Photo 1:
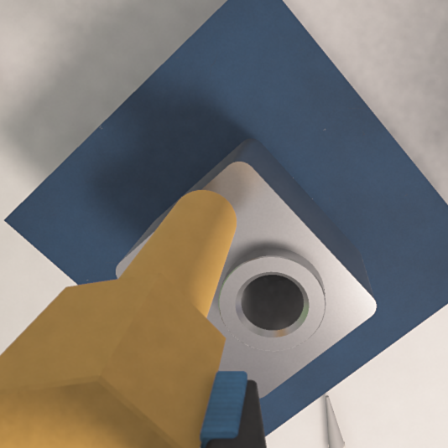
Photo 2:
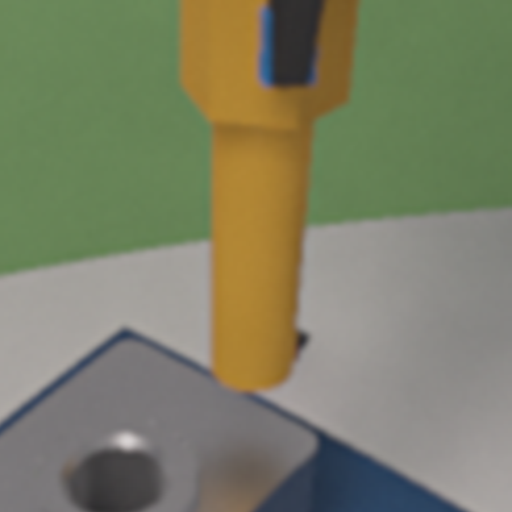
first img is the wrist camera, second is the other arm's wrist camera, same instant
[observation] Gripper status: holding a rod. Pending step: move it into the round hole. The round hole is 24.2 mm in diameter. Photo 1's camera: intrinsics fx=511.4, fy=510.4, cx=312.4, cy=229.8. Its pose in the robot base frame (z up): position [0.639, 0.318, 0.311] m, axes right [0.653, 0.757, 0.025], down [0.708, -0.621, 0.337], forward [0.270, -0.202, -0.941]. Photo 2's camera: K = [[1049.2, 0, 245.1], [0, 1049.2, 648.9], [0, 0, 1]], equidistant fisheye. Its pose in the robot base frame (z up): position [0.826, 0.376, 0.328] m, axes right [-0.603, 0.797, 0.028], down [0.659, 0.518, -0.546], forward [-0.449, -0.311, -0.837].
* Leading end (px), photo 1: (204,221)
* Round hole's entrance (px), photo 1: (272,305)
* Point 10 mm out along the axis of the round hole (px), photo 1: (270,318)
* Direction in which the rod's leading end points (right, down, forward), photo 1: [-0.03, -0.34, 0.94]
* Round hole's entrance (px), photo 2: (116,475)
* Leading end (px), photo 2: (252,363)
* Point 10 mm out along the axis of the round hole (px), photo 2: (113,447)
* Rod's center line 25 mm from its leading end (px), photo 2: (255,286)
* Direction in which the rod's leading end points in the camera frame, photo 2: [-0.03, 0.54, 0.84]
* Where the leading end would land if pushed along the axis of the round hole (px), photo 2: (250,398)
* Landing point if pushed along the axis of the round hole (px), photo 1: (210,210)

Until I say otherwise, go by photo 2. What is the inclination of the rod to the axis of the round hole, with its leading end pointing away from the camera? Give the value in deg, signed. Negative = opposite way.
0.3

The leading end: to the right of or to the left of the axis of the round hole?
Right

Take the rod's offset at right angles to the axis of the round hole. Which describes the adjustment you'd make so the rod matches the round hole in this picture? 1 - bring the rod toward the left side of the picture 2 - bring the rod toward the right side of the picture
1

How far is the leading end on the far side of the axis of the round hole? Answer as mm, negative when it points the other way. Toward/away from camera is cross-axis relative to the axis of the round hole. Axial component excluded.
26.7
